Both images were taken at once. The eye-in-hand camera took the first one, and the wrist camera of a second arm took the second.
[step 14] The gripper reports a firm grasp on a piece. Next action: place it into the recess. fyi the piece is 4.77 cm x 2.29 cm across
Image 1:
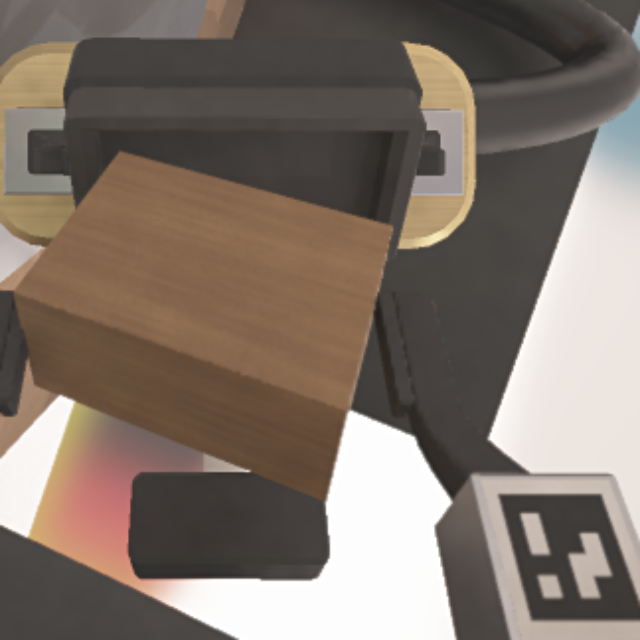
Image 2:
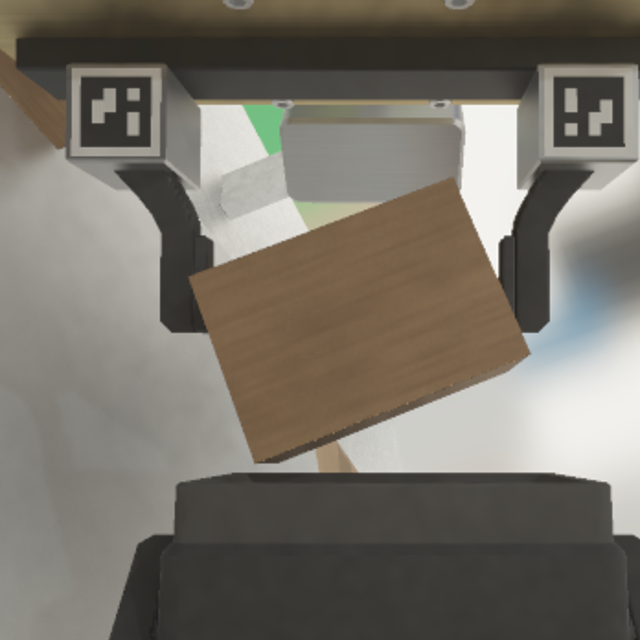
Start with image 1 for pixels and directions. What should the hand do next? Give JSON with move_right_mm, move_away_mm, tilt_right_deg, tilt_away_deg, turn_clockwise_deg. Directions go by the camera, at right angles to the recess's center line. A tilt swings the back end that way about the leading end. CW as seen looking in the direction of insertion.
{"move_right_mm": -0.4, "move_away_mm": 1.8, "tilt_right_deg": 21, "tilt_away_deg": 3, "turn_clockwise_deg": 0}
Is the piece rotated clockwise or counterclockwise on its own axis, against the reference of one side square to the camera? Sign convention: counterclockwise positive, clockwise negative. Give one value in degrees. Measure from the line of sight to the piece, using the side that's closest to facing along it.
15
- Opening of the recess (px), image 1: [241, 196]
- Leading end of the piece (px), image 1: [245, 234]
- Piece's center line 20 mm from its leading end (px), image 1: [203, 324]
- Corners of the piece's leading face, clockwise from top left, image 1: [120, 151], [393, 225], [372, 318], [127, 241]
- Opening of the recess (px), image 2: [393, 476]
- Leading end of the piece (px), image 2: [394, 413]
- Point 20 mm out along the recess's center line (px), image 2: [393, 361]
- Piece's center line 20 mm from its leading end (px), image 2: [354, 310]
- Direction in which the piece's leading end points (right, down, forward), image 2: [0.37, 0.91, -0.16]
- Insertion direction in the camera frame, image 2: [0.00, 0.99, -0.16]
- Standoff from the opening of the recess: 11 mm
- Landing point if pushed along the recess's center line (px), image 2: [394, 476]
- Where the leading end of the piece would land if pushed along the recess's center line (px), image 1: [243, 189]
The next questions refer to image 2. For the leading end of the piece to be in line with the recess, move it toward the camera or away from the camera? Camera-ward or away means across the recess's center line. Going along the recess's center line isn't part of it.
Toward
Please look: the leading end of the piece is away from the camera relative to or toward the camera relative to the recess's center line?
Away
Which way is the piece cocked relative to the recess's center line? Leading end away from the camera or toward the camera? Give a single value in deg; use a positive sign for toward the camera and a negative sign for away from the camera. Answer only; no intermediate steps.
1
